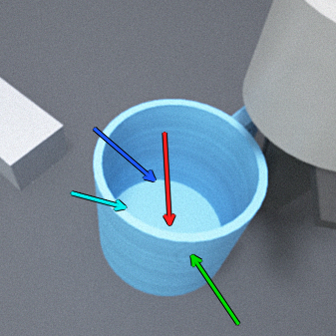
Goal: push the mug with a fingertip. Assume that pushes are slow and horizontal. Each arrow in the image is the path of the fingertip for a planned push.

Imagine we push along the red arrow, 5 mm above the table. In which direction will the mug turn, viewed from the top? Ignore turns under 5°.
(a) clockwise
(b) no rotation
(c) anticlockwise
b
